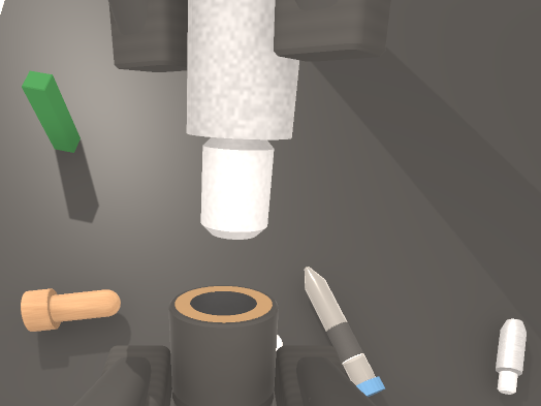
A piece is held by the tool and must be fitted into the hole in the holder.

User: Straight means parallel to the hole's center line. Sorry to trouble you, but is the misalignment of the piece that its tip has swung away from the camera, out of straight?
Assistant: Yes
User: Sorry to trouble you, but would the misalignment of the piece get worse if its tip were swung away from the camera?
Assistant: Yes
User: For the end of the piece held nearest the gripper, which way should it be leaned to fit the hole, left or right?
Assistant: left
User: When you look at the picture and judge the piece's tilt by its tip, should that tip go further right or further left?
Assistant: The tip should go further right.
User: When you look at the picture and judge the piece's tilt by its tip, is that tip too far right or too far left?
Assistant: The tip is too far left.
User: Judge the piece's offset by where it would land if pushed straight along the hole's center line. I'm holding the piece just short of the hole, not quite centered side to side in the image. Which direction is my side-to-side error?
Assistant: Rightward.
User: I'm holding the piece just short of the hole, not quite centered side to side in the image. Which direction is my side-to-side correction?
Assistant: Leftward.
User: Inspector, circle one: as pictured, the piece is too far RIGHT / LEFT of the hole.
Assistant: Right
